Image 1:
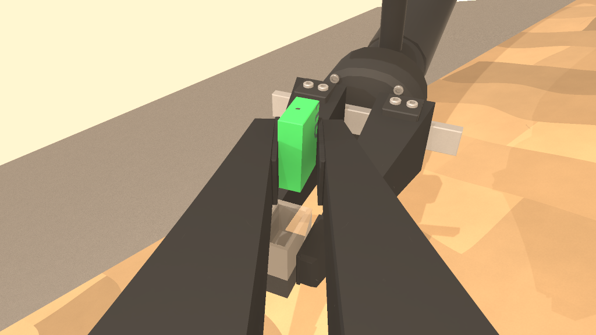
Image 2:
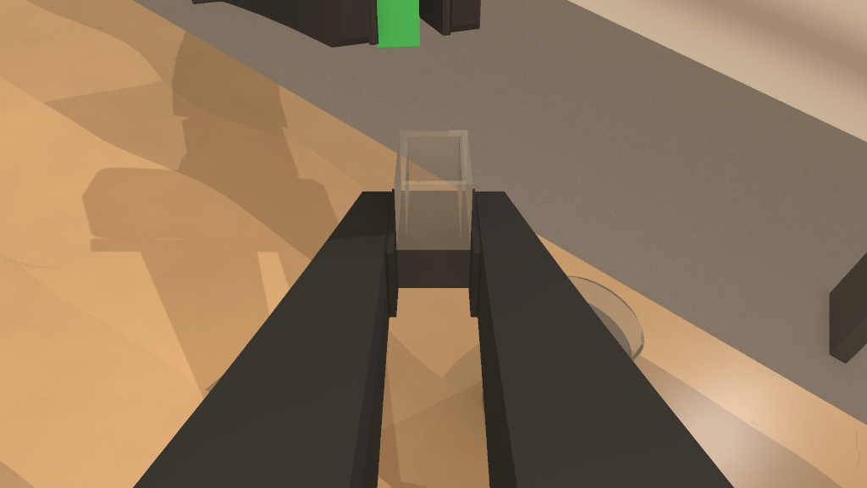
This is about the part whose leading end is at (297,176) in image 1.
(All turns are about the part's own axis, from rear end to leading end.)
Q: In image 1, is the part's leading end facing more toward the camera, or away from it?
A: away
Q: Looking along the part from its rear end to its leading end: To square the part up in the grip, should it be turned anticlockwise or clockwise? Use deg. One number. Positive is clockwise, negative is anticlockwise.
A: -18
